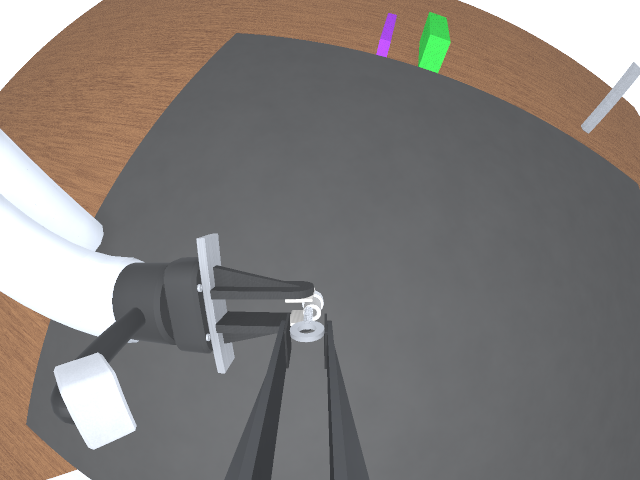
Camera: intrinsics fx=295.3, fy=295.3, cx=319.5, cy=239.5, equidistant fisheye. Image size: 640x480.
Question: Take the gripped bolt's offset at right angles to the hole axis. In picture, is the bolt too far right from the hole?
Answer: No

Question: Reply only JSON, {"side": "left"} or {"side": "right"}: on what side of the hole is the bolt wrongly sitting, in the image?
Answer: {"side": "left"}

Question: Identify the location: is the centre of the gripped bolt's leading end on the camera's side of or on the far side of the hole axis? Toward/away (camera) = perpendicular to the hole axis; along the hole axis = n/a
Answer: camera's side

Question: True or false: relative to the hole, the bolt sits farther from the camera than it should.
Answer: False

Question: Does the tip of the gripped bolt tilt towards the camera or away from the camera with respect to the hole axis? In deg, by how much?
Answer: towards, 4°
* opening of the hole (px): [312, 313]
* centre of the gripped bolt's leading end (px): [308, 309]
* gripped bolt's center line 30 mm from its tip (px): [306, 335]
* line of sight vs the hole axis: 23°
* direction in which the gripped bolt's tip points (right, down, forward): [0.00, -0.21, 0.98]
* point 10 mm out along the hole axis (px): [311, 319]
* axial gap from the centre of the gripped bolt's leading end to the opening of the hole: 1 mm
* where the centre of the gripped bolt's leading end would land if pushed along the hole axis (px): [308, 309]
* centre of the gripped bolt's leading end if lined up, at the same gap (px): [312, 313]
